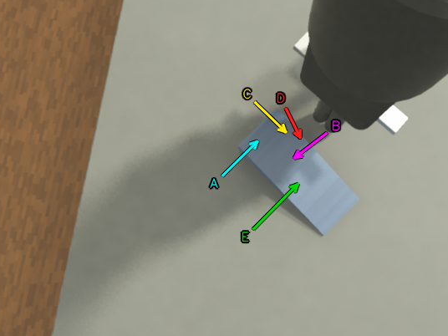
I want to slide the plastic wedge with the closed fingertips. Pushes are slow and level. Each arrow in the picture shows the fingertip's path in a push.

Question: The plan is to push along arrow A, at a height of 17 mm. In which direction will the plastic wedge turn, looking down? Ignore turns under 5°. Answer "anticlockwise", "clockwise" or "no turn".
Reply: clockwise
